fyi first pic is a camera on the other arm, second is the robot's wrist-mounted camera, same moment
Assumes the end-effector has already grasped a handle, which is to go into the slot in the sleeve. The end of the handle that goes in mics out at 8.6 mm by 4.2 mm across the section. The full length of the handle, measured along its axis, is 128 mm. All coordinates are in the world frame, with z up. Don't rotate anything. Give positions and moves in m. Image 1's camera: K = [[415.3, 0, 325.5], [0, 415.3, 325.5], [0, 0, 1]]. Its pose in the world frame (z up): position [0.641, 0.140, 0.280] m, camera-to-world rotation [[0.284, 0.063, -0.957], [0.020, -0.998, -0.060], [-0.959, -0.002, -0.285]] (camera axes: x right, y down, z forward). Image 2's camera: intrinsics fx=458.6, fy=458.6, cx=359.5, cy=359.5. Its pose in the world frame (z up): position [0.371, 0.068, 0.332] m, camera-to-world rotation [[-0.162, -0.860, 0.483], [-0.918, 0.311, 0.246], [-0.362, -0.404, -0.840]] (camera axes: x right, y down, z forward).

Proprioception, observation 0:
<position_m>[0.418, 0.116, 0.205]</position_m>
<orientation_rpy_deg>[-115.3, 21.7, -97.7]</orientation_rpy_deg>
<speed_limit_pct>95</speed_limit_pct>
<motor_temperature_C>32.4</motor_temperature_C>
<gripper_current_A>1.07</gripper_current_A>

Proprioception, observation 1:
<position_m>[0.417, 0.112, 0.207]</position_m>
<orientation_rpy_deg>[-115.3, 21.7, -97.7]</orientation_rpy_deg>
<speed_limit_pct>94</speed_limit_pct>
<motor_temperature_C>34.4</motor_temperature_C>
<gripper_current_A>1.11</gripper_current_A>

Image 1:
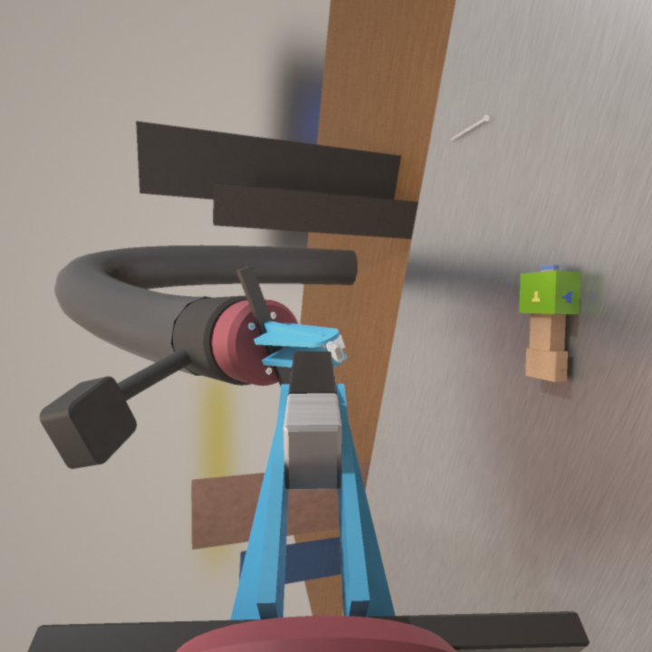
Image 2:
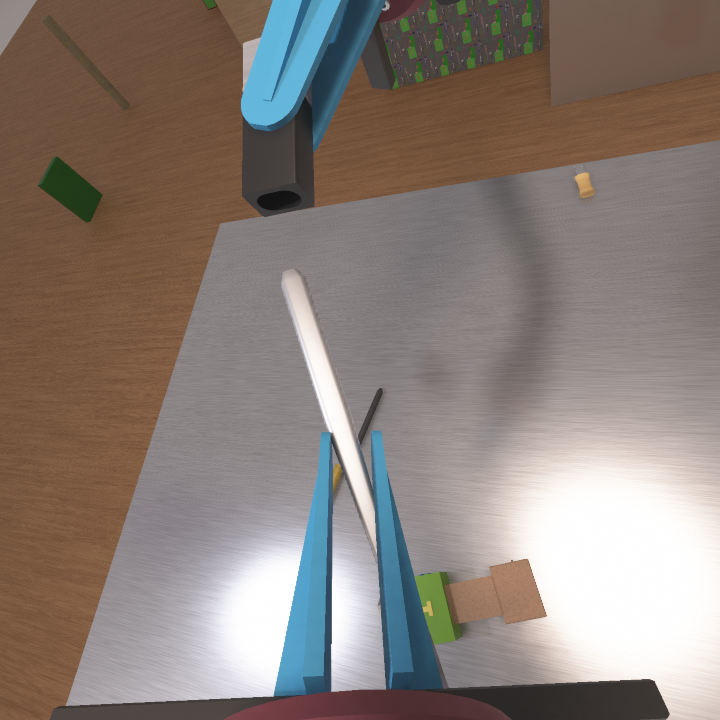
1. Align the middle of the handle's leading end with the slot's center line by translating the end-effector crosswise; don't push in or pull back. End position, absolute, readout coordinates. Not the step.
[0.414, 0.110, 0.218]

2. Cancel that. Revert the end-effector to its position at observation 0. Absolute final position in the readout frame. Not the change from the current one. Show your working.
Now at [0.417, 0.112, 0.207]
Move by [0.001, 0.004, -0.002]
x: 0.417 + 0.001 = 0.418
y: 0.112 + 0.004 = 0.116
z: 0.207 - 0.002 = 0.205
So: [0.418, 0.116, 0.205]
